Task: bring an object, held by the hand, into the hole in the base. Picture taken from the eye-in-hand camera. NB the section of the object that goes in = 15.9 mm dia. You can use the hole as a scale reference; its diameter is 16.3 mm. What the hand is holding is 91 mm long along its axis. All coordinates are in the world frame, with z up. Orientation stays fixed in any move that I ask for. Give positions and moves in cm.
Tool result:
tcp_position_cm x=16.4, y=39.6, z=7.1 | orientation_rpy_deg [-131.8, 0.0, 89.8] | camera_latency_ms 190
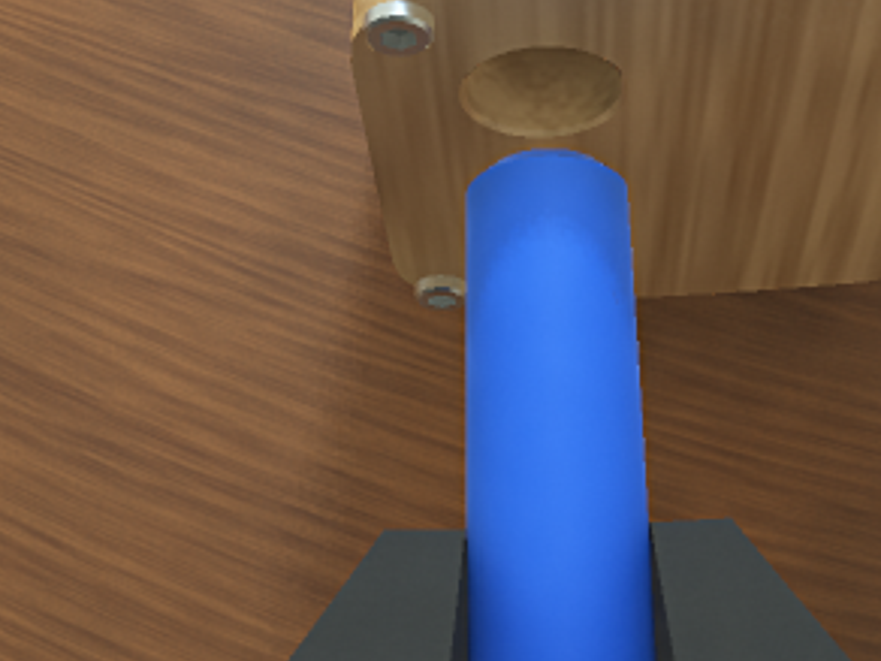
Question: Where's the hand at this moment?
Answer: x=16.4, y=39.6, z=7.1
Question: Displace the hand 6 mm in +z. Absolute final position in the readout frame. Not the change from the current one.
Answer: x=16.4, y=39.6, z=7.7
